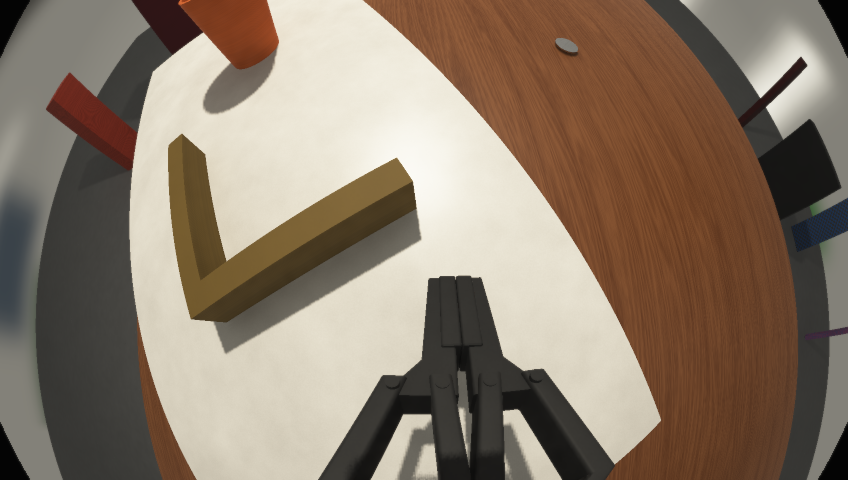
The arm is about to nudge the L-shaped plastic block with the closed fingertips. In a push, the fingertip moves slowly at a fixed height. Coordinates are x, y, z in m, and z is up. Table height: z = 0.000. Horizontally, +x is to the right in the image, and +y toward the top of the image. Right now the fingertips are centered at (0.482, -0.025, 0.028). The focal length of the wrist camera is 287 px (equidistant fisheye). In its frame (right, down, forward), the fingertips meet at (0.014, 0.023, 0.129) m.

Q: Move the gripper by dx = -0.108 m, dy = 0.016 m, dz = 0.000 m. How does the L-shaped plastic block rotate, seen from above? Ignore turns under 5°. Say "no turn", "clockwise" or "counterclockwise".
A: no turn

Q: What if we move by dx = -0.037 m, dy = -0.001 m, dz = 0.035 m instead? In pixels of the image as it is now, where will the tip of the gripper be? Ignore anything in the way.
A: (354, 282)

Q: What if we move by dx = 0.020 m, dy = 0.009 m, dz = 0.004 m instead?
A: (499, 268)
